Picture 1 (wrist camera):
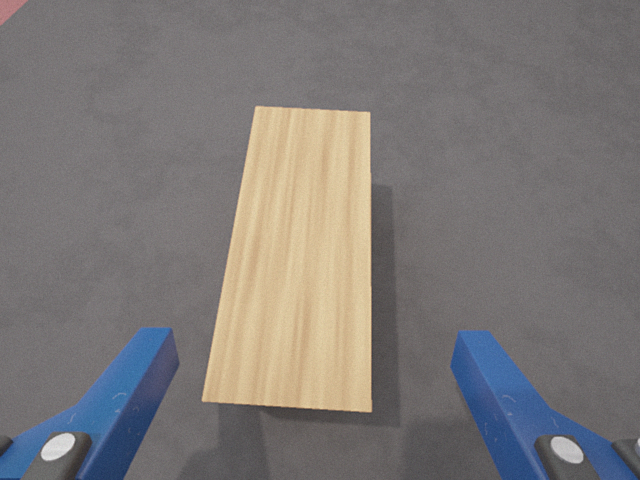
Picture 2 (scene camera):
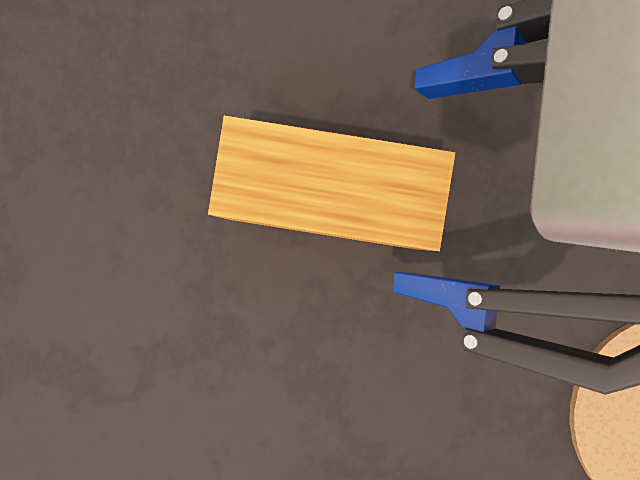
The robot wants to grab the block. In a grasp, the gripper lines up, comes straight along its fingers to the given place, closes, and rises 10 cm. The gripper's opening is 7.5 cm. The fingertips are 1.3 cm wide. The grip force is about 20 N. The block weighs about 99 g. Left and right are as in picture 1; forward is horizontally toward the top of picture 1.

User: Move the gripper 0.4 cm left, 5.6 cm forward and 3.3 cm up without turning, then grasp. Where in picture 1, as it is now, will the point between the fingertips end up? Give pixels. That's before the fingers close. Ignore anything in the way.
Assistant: (302, 99)

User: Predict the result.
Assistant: The fingers miss it, and close on air.

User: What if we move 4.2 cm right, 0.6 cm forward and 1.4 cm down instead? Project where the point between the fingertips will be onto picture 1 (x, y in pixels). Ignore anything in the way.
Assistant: (447, 334)
